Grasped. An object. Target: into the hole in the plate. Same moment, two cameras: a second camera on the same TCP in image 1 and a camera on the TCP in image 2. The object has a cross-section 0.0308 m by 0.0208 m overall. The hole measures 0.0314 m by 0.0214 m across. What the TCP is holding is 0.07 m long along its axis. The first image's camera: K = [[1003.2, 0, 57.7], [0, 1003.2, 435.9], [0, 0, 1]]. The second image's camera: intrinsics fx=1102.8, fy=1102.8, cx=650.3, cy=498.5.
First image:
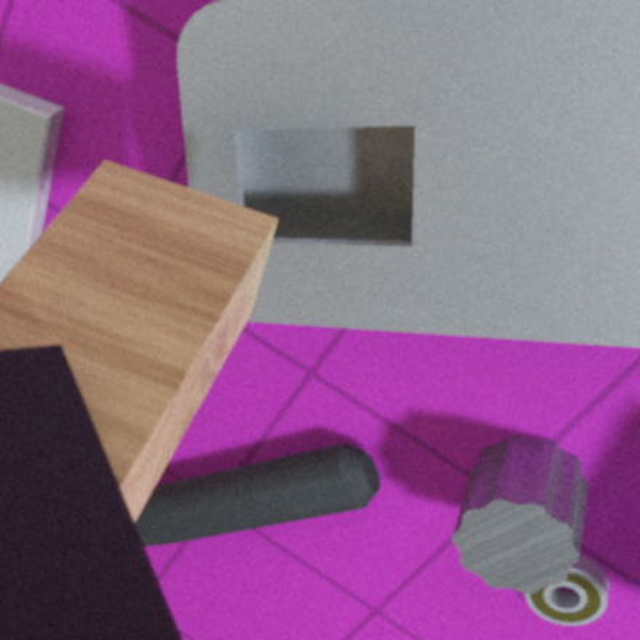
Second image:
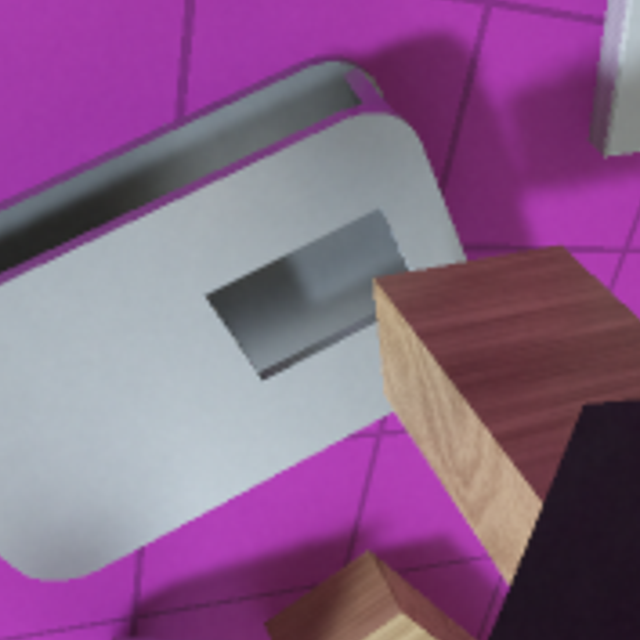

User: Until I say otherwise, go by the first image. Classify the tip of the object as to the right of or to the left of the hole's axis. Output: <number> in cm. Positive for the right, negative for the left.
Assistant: -1.82

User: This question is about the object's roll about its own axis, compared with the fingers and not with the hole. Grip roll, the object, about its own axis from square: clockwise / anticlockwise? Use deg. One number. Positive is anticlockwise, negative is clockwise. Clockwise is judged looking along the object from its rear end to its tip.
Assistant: -10.8

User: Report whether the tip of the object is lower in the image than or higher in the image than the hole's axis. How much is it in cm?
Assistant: Lower, 0.45 cm

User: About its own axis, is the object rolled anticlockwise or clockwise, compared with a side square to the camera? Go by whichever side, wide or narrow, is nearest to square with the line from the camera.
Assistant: Anticlockwise

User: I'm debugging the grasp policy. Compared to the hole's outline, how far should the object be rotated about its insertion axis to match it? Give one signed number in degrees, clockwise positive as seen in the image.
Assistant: -19.7°

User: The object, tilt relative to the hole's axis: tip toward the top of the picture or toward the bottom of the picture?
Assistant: Up

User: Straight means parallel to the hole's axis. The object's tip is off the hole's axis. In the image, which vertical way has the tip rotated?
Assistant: Up
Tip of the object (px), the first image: (179, 239)
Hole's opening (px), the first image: (322, 187)
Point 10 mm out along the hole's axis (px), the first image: (307, 207)
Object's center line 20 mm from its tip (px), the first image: (133, 305)
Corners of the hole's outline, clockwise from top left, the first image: (234, 130), (414, 125), (412, 246), (242, 241)
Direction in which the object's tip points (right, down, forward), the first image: [0.44, -0.65, 0.62]
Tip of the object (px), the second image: (472, 320)
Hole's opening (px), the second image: (320, 296)
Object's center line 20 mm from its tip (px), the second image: (524, 382)
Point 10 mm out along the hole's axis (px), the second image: (341, 332)
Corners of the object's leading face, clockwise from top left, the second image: (373, 277), (560, 244), (558, 356), (384, 395)
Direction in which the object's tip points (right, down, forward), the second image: [-0.49, -0.57, 0.66]
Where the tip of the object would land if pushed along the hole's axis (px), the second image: (416, 241)
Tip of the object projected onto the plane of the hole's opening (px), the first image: (223, 194)
